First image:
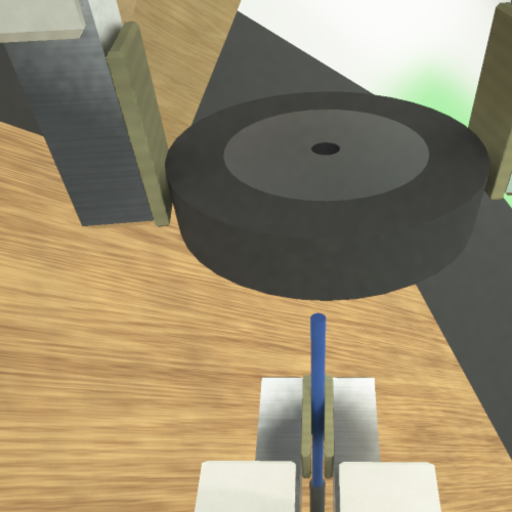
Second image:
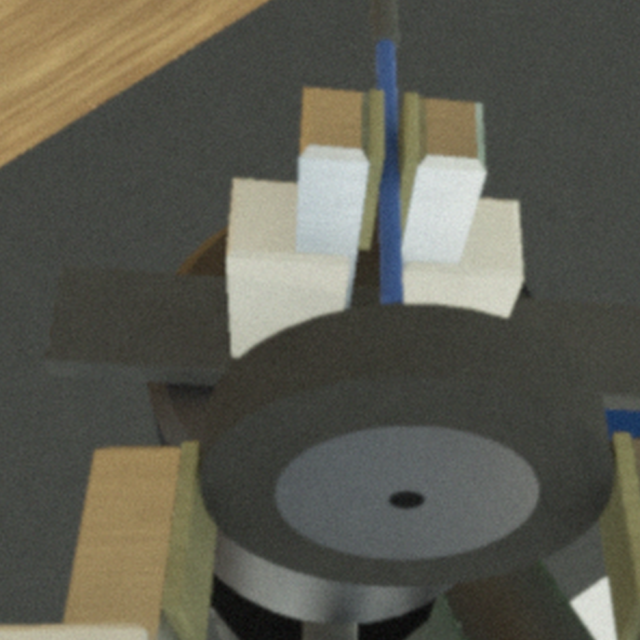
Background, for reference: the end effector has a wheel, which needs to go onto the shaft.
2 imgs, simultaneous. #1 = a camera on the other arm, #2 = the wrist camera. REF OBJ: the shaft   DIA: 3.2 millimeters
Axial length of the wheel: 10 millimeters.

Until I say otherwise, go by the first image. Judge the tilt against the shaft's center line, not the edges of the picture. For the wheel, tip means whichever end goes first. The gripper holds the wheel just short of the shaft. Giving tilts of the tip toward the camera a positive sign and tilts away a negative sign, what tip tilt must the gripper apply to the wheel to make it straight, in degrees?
+4°
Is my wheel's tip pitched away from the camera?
Yes.
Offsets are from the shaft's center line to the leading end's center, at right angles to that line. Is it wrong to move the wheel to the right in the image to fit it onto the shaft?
Yes
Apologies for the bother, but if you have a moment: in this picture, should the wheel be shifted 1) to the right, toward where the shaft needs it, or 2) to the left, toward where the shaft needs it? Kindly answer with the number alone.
2
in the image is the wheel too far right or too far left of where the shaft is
too far right
